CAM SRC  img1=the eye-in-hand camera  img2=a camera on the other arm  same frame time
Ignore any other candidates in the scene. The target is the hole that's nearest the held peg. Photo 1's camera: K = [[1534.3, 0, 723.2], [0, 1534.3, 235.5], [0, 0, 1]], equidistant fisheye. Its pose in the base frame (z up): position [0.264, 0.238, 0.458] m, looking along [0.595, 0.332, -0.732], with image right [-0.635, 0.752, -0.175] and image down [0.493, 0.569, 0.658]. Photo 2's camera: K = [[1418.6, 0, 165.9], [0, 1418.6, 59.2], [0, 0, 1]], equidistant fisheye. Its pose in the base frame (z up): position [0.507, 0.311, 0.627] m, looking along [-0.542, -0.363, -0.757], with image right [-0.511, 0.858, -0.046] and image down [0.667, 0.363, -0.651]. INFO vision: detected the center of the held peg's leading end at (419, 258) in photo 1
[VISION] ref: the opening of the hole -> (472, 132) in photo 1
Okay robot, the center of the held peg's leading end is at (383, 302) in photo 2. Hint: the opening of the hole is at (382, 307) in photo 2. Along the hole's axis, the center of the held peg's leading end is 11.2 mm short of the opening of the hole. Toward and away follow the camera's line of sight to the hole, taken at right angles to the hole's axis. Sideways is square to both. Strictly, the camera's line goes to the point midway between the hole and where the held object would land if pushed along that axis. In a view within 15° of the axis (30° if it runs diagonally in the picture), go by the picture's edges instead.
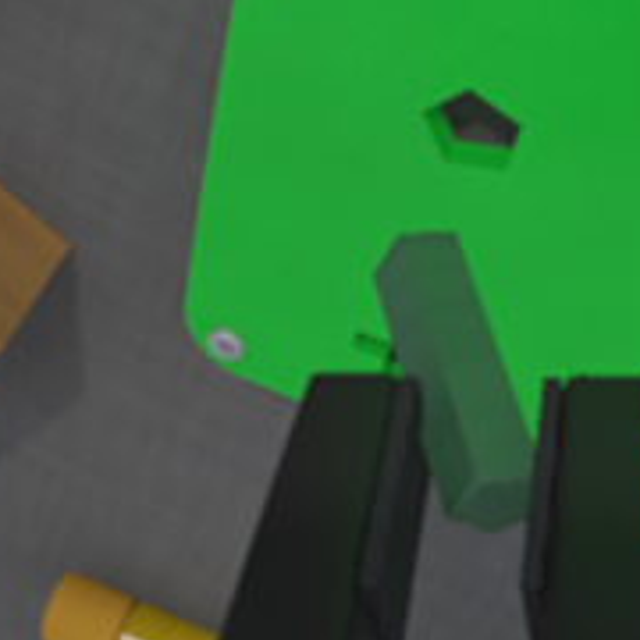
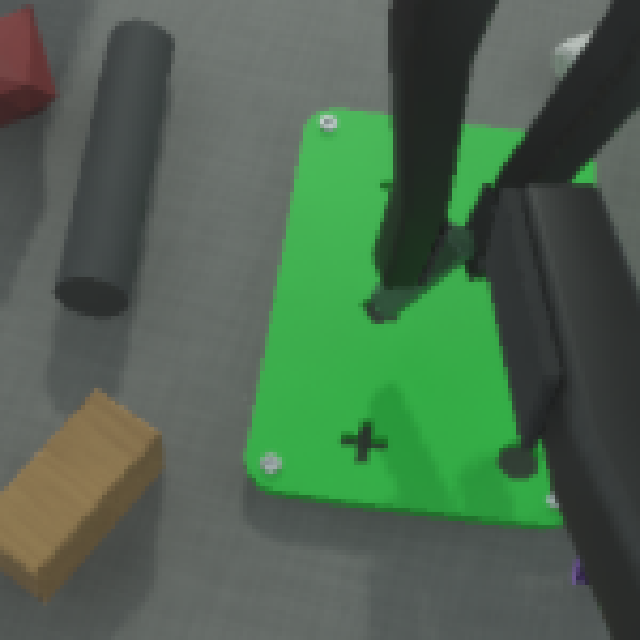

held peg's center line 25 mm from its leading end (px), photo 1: (495, 486)
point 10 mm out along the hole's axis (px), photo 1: (437, 205)
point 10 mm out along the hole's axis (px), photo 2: (386, 283)
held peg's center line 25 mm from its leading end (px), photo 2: (456, 242)
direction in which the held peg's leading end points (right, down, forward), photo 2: [-0.48, 0.58, 0.65]
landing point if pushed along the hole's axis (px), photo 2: (379, 328)
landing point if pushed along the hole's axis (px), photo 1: (458, 175)

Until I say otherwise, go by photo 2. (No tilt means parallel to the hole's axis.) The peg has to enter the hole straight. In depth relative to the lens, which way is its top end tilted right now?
Away from the lens

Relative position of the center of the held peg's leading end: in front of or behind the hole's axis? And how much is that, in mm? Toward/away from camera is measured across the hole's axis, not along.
in front, 5.5 mm

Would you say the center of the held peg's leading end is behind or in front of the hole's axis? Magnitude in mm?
in front, 5.5 mm

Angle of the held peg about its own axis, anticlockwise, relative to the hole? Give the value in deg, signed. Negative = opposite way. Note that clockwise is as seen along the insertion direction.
+21

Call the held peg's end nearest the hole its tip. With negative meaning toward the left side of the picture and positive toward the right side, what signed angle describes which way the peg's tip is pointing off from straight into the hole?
-30°

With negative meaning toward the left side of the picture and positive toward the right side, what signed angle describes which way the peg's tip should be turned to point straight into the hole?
+30°
